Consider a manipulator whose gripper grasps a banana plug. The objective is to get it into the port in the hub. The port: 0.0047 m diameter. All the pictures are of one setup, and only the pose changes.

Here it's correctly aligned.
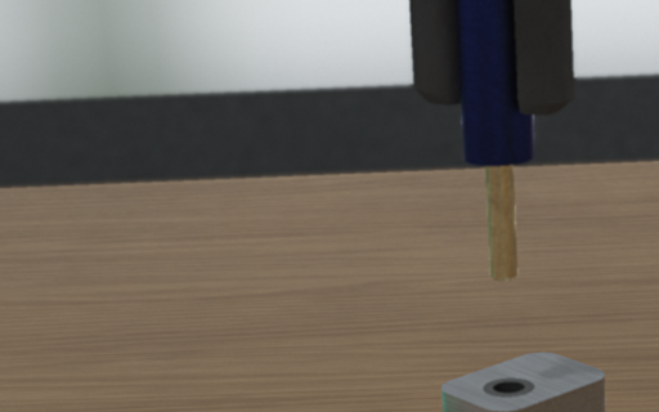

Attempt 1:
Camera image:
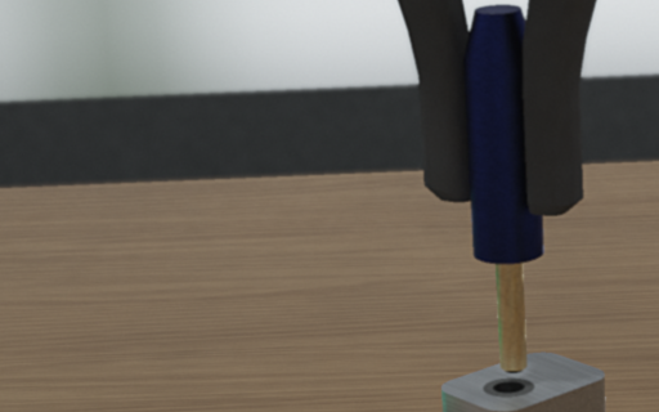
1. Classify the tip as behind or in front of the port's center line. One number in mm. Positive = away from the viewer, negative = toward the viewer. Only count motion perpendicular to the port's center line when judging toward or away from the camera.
1.3
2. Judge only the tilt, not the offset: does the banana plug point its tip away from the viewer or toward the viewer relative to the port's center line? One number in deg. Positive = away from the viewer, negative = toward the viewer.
1
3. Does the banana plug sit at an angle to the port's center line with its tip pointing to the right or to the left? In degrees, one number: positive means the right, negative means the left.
0
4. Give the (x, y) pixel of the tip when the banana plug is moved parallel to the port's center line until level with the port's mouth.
[514, 384]

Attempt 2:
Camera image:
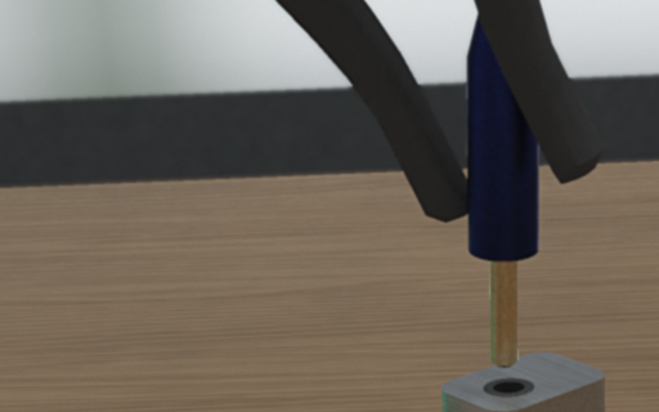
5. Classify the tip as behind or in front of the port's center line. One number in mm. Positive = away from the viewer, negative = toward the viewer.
2.7
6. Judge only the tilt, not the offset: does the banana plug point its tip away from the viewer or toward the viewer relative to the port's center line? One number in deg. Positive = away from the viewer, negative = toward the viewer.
4
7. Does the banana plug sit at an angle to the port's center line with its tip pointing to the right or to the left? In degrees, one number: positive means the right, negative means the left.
-2
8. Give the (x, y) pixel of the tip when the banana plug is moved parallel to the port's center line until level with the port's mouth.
[504, 381]

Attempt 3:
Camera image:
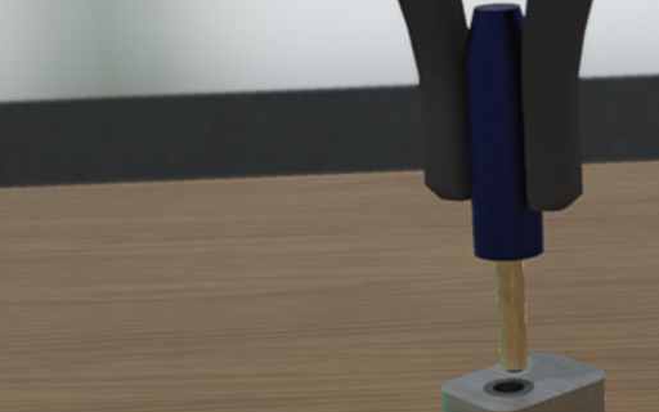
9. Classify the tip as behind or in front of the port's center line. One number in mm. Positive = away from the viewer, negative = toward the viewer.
1.7
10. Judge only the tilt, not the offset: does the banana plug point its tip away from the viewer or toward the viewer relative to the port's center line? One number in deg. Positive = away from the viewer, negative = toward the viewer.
-1
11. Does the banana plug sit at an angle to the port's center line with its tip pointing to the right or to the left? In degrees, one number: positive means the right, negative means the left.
0
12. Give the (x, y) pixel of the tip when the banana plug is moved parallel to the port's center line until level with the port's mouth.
[515, 383]

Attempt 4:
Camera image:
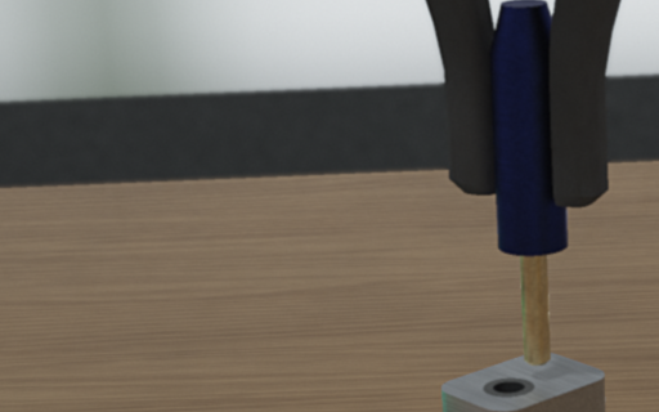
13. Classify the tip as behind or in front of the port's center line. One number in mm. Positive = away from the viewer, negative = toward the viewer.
3.6
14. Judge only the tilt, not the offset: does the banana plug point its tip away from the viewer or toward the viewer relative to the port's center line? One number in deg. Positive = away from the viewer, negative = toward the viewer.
0
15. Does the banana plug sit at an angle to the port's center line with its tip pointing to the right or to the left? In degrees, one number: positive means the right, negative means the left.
0
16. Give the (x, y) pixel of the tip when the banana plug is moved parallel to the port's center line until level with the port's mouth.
[538, 377]

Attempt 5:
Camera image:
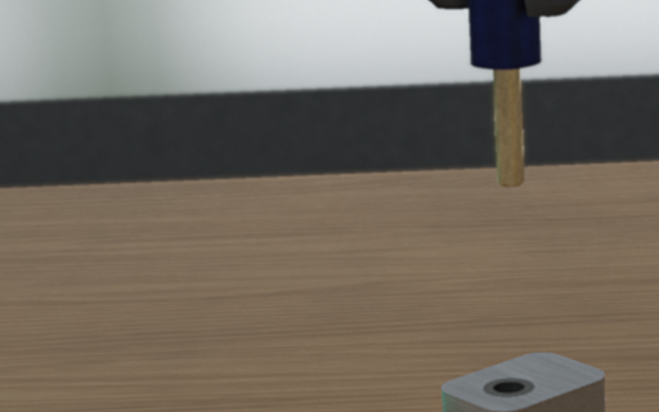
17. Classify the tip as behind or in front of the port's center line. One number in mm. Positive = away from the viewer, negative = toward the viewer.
5.2
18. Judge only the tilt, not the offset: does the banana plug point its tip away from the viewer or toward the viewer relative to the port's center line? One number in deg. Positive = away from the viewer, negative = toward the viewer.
0
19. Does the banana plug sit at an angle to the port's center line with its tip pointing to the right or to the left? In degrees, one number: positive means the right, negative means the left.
0
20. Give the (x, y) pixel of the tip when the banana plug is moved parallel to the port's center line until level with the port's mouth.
[518, 374]

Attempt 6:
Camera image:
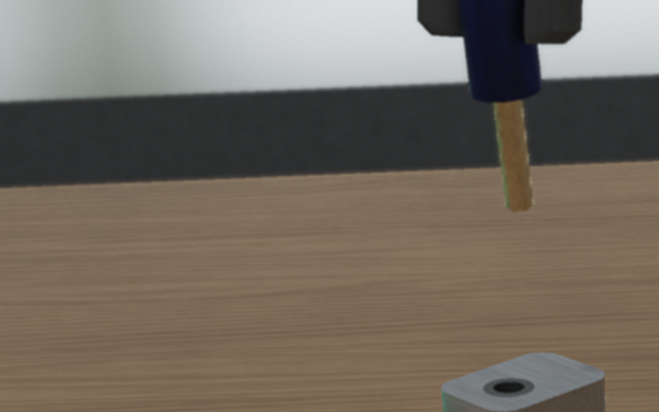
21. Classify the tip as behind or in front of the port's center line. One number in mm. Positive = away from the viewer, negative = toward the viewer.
-0.6
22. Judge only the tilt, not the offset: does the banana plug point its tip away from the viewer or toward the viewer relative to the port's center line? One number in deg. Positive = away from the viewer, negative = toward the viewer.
7
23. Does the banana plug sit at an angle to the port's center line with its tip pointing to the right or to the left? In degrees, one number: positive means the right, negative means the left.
4
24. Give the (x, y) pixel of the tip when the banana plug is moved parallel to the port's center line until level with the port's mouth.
[527, 388]

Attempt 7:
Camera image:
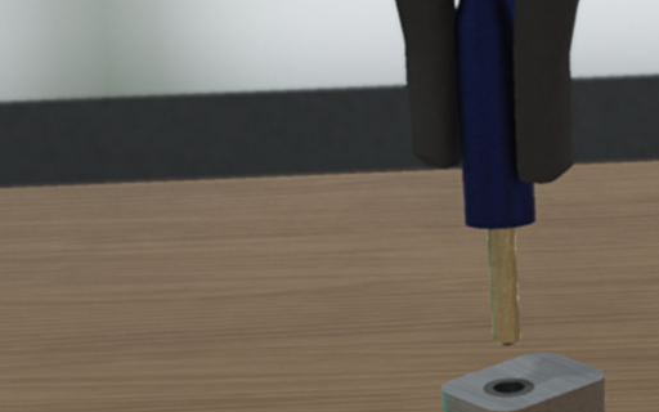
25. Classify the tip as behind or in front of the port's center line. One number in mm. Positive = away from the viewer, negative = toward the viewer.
0.0
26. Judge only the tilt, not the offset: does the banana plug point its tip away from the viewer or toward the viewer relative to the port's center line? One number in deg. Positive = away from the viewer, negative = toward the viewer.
-5
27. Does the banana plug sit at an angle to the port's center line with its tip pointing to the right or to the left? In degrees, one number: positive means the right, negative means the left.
1
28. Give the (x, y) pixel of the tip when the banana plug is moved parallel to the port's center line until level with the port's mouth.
[508, 387]
